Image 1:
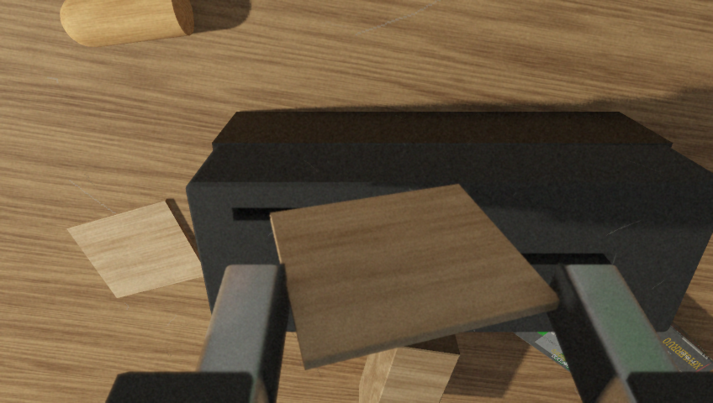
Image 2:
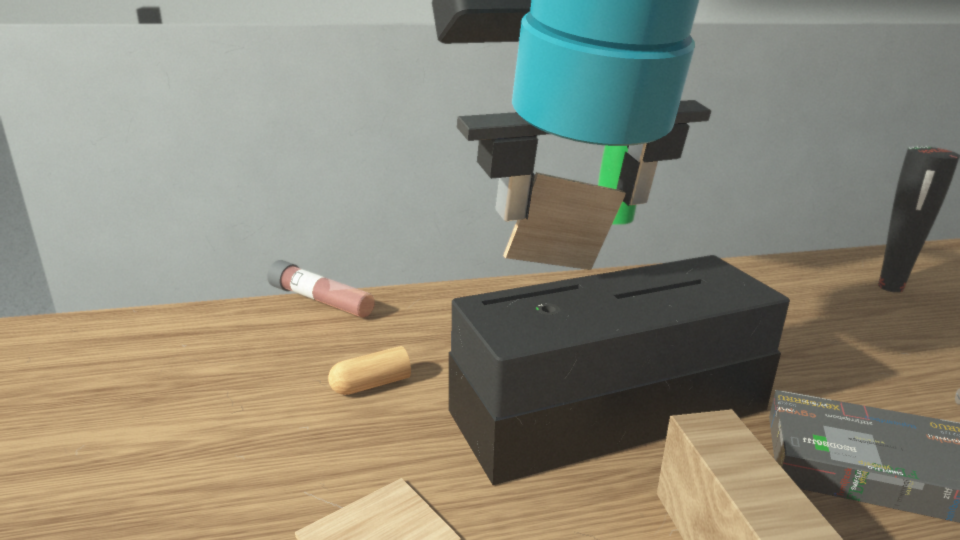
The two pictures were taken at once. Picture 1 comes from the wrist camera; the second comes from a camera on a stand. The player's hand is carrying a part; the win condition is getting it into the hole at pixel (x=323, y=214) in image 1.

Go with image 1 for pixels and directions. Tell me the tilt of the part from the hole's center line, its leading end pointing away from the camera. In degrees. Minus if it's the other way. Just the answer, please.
-5.7
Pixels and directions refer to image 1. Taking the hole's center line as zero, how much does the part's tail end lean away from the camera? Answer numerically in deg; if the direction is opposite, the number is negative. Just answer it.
5.7
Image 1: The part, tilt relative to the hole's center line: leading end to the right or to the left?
left
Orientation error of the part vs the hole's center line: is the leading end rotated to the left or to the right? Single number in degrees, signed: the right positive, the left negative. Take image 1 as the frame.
-16.7
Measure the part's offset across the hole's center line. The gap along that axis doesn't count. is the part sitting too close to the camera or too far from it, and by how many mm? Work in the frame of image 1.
too close to the camera, 11.1 mm
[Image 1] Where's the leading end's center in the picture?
(369, 201)
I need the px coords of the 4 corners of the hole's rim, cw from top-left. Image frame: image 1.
(232, 208), (414, 208), (413, 220), (234, 220)
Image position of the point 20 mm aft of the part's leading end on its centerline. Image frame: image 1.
(394, 247)
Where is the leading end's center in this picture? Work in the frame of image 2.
(548, 263)
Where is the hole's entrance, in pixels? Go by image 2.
(533, 294)
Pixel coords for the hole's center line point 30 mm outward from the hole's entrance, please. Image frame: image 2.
(536, 240)
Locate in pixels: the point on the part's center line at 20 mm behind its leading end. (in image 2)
(562, 229)
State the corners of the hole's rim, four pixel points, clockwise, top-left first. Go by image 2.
(480, 300), (578, 284), (583, 287), (484, 304)
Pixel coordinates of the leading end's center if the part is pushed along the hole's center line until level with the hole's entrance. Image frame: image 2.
(547, 281)
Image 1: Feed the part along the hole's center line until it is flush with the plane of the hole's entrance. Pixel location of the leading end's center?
(368, 184)
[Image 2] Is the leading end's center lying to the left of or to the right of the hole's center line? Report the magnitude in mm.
6.9 mm right
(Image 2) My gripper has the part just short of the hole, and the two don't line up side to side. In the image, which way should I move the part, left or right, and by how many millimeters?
Left, 6.9 mm
